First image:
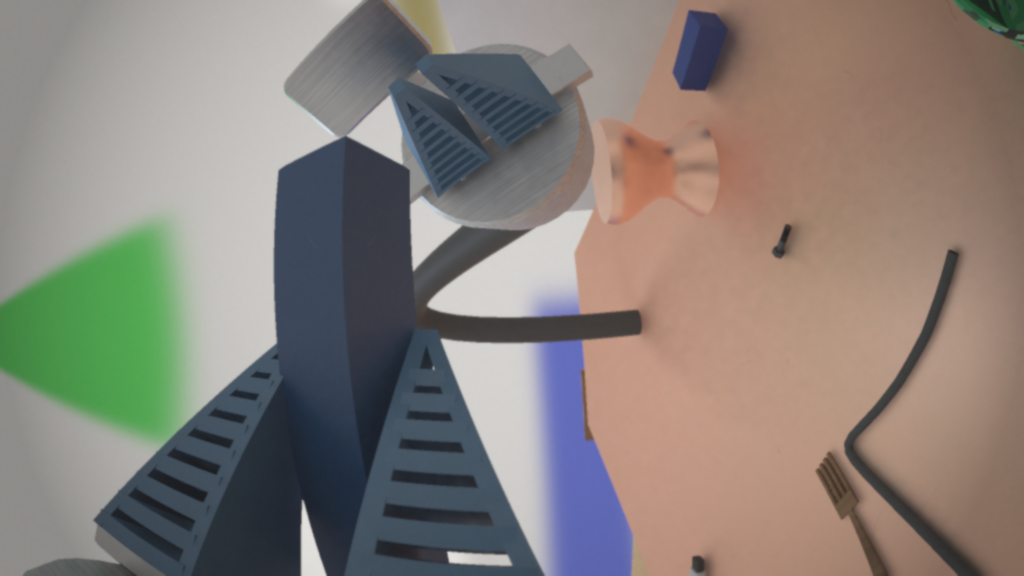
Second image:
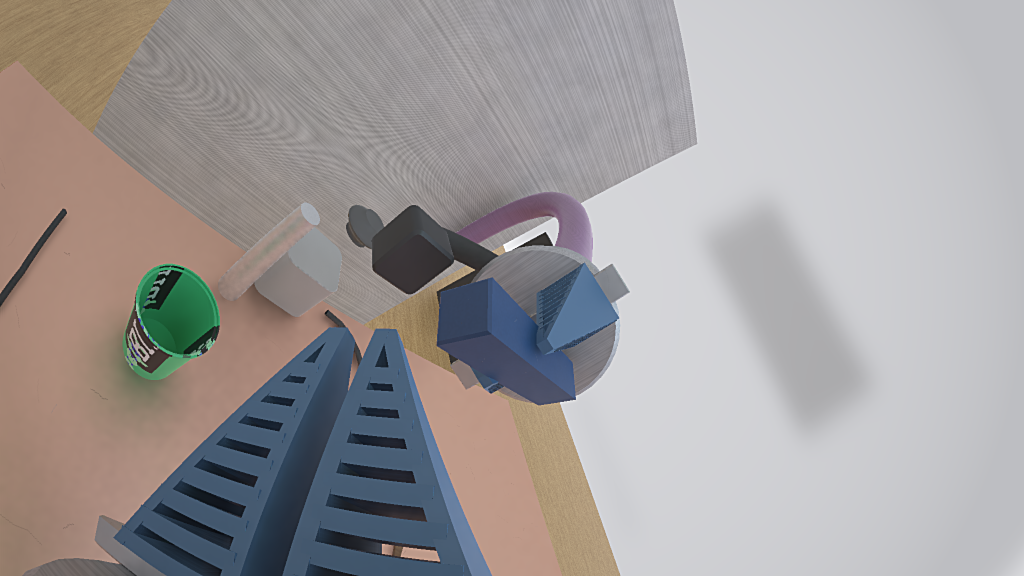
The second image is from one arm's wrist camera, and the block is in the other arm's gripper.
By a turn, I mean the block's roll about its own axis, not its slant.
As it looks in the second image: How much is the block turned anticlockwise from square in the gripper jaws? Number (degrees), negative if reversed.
-18

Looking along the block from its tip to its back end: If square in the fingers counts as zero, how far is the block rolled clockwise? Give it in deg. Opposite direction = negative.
18

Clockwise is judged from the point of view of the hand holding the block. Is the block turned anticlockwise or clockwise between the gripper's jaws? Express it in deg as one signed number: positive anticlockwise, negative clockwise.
18

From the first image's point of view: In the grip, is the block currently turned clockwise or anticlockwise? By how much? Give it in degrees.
Anticlockwise, 18°
